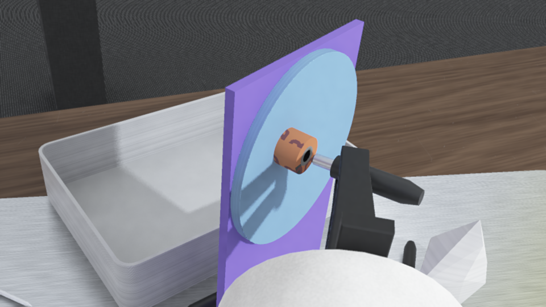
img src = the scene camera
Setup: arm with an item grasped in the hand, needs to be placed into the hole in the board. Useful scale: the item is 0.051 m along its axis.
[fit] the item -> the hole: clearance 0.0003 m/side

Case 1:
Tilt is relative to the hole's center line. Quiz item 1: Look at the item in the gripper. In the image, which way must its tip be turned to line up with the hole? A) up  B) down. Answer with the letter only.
A

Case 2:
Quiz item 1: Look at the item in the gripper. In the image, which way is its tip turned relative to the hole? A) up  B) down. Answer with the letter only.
B

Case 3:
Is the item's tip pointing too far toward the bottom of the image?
Yes
